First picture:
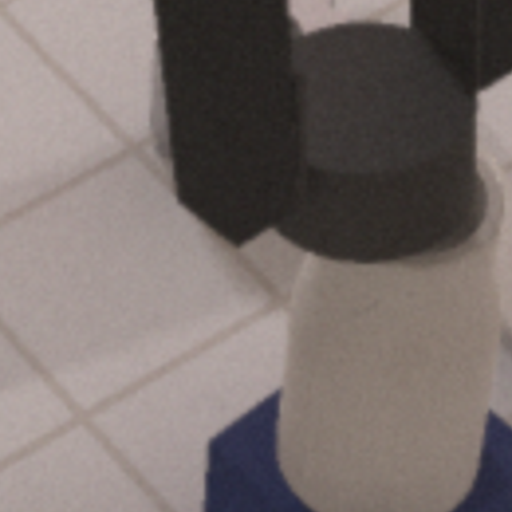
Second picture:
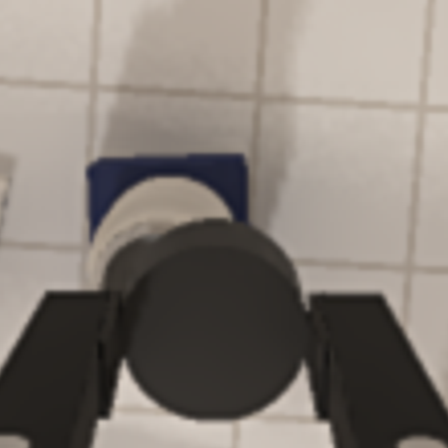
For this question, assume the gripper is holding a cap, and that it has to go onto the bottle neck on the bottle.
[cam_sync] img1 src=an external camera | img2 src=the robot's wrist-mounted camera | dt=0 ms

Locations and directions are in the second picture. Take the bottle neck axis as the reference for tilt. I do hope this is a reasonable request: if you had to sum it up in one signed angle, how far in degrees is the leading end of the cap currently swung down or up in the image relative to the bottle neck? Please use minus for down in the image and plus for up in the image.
+8°
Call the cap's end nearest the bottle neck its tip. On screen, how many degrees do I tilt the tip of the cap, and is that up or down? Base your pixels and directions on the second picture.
8°, down
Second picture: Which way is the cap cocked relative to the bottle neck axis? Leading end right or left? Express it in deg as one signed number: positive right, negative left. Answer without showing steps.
+1
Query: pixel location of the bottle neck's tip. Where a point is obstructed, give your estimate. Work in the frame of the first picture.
(411, 196)
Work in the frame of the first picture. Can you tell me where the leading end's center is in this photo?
(365, 187)
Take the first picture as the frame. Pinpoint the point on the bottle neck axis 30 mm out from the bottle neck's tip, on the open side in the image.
(435, 22)
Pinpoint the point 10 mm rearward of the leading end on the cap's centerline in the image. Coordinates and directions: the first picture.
(364, 123)
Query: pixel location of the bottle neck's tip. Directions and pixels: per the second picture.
(159, 291)
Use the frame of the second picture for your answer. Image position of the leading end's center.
(214, 301)
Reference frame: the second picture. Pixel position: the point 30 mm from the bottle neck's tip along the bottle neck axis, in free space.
(150, 334)
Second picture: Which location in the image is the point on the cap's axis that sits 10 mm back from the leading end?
(214, 325)
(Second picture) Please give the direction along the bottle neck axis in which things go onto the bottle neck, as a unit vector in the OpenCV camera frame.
[-0.02, -0.11, 0.99]
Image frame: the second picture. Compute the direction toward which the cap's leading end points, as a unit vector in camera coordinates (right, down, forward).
[-0.01, -0.24, 0.97]
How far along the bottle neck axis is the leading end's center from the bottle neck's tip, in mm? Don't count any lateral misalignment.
8 mm
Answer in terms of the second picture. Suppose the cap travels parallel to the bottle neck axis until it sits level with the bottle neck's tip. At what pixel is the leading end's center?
(214, 291)
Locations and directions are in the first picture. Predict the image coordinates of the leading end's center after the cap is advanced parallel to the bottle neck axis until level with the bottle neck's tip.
(360, 230)
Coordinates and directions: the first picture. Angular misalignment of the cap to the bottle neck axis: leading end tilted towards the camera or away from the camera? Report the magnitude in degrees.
6° towards
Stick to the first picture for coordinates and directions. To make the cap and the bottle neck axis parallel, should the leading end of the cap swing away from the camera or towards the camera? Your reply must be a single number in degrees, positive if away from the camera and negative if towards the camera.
+6
